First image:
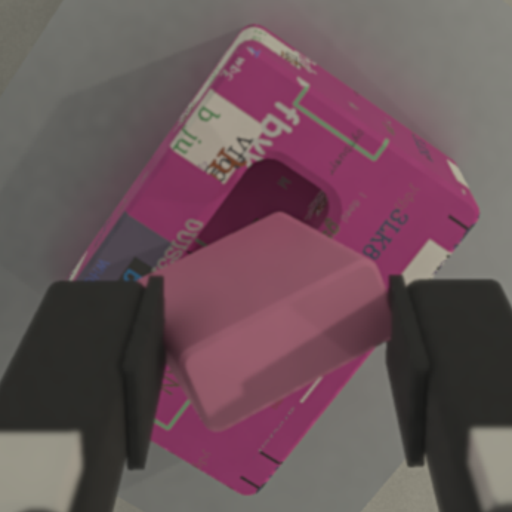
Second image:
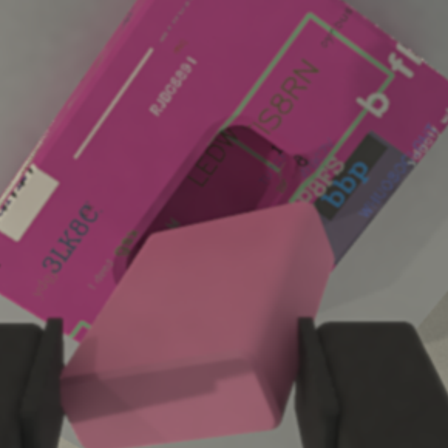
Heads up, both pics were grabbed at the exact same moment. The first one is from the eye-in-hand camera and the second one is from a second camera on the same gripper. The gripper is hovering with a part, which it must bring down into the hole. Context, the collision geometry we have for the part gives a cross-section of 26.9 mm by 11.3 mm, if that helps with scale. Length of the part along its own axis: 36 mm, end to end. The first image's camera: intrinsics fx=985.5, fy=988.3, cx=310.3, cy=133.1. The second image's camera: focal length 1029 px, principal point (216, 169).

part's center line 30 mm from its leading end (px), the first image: (278, 330)
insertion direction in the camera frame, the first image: [-0.02, -0.27, 0.96]
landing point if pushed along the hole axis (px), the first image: (225, 252)
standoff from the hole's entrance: 9.8 mm
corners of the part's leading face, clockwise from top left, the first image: (132, 286), (281, 213), (304, 268), (158, 343)
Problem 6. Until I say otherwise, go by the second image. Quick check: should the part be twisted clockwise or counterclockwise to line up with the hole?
counterclockwise
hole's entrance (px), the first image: (245, 252)
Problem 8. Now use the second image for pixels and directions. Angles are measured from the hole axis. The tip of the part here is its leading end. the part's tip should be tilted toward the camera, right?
no
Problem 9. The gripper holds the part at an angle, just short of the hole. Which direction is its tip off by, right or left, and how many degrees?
Right, 19 degrees
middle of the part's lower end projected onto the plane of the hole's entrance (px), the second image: (235, 225)
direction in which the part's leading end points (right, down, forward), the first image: [-0.33, -0.09, 0.94]
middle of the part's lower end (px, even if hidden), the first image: (220, 277)
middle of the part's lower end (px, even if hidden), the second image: (239, 248)
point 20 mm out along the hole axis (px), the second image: (219, 276)
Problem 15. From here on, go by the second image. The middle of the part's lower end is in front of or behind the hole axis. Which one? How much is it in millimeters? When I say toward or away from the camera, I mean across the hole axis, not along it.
behind, 0.6 mm
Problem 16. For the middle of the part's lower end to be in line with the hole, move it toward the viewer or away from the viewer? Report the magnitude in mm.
toward, 0.6 mm
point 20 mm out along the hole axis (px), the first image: (239, 306)
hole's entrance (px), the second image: (213, 225)
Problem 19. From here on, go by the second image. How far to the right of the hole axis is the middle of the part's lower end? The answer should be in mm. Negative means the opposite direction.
3.4
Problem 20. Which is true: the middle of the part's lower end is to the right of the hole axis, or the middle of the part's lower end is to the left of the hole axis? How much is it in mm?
right, 3.4 mm
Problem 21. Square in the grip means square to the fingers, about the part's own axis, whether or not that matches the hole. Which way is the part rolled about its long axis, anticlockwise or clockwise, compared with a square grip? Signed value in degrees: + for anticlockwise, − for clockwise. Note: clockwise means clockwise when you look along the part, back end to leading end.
23
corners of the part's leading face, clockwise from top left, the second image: (150, 236), (310, 201), (332, 261), (175, 291)
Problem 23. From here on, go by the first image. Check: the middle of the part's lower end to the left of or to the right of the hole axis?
left
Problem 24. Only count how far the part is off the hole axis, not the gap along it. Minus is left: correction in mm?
3.4 mm
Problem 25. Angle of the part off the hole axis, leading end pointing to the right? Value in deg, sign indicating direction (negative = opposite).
-16
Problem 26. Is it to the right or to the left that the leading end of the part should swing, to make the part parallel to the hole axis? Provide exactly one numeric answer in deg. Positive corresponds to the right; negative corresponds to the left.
16
